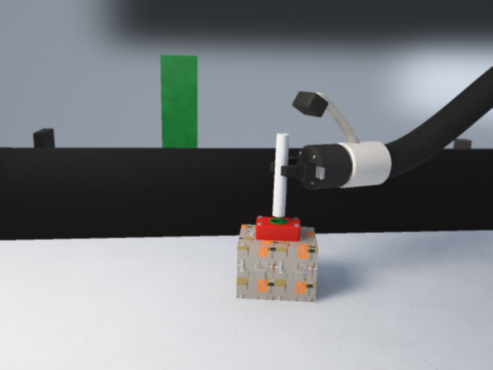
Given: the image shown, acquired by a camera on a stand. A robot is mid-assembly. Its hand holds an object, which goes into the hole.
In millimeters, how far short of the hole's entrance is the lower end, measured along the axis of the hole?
8 mm
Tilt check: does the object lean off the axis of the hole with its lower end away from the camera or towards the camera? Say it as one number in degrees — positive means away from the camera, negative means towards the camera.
-1
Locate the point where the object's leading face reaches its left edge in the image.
x=272, y=214
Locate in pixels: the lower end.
x=278, y=215
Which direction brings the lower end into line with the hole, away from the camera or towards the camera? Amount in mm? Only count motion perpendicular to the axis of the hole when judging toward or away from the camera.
Hard to tell from this view: somewhere between 12 mm towards and 8 mm away. I'd look again from closer, or from another side.
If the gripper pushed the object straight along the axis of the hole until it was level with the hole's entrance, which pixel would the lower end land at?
x=278, y=220
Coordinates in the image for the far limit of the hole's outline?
x=278, y=218
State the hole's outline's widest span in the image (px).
12
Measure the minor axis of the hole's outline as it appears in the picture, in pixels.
4
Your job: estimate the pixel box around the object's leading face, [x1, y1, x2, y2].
[272, 213, 284, 217]
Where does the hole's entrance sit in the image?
x=278, y=220
